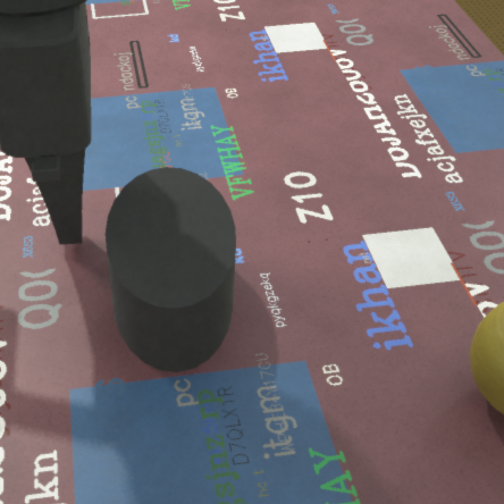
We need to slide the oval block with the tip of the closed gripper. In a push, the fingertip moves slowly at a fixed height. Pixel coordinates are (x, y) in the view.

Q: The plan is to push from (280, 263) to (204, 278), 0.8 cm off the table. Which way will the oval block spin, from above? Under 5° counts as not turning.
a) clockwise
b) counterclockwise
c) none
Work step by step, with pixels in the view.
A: In the view, it goes mostly left.
The center of mass is at (171, 264). Projected to the push's height, it's at (171, 284).
The push's line passes through the center of mass.
Pushing left, through the center of mass, slides it with almost no turn.
Answer: c
